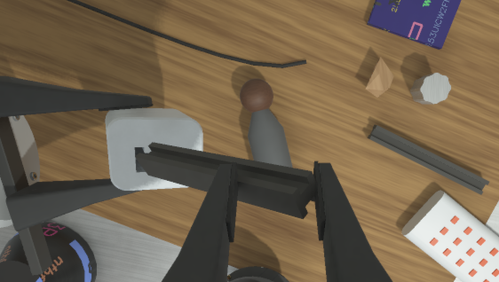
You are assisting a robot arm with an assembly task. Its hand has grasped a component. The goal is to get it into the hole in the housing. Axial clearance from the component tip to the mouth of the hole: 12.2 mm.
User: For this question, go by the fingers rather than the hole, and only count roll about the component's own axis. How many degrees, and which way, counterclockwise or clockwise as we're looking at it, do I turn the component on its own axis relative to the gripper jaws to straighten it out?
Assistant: 29.2 degrees clockwise
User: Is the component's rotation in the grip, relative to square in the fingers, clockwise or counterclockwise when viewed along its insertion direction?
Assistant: Counterclockwise
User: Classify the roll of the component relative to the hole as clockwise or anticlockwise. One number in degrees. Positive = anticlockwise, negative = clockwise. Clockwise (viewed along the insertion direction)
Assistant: 32.5
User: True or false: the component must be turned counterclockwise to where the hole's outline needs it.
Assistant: False
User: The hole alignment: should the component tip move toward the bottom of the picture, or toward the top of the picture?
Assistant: Down
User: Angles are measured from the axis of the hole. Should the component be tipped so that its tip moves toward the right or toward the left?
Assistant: Its tip should move toward the right.
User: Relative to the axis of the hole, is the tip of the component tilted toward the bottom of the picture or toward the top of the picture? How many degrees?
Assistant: Down, 1.3°
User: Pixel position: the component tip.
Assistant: [150, 158]
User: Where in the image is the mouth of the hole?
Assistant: [148, 159]
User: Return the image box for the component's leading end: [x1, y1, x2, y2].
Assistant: [136, 143, 163, 174]
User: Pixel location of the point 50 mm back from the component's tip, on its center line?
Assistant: [229, 177]
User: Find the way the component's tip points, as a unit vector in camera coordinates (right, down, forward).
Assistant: [-0.76, -0.20, 0.62]
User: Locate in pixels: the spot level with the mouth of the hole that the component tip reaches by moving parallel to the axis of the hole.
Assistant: [147, 153]
